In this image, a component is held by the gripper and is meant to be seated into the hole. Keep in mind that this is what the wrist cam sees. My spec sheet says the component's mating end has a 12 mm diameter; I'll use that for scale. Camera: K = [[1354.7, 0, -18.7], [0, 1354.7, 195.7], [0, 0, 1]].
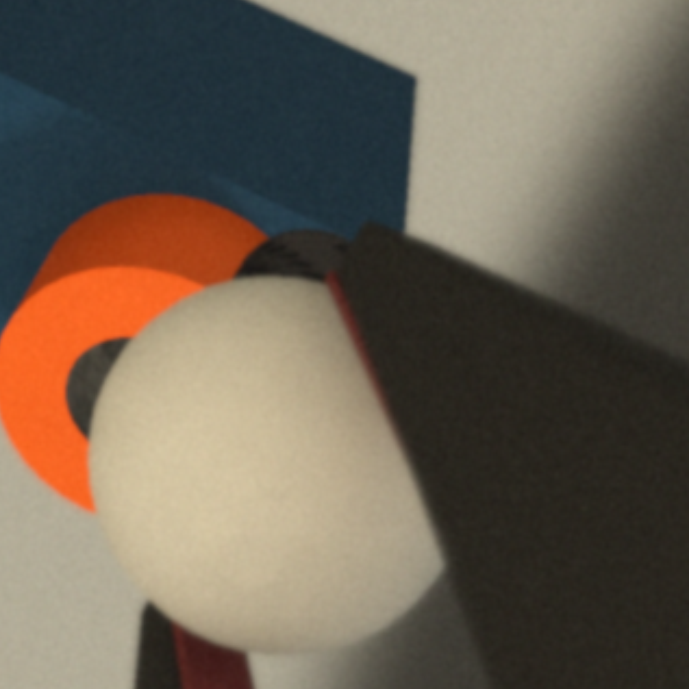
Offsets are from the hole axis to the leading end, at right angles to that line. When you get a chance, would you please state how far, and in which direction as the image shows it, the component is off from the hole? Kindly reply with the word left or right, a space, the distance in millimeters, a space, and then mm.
right 10.5 mm
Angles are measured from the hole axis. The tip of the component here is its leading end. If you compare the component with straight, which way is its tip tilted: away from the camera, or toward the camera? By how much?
Away from the camera, 6.5 degrees
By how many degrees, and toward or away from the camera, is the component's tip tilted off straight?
6.5 degrees, away from the camera.
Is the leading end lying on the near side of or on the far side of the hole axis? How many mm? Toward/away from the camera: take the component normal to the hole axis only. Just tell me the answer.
near side, 16.0 mm
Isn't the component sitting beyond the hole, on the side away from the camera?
No
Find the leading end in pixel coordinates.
(310, 299)
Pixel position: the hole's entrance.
(138, 403)
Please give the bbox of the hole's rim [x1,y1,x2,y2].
[65, 337, 214, 466]
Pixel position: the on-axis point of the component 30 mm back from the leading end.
(263, 501)
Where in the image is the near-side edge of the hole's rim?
(155, 340)
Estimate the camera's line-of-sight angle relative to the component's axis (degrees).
22.3°
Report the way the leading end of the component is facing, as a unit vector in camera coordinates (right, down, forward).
[0.30, -0.30, 0.90]
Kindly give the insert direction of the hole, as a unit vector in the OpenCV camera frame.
[0.30, -0.41, 0.86]
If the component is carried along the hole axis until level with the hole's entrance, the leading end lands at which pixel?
(314, 280)
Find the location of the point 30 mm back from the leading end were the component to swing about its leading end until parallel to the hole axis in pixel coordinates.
(260, 553)
